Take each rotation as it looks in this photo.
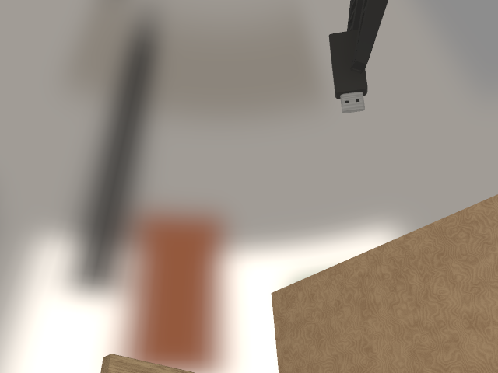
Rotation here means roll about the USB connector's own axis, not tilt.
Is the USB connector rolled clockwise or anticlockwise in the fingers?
Anticlockwise
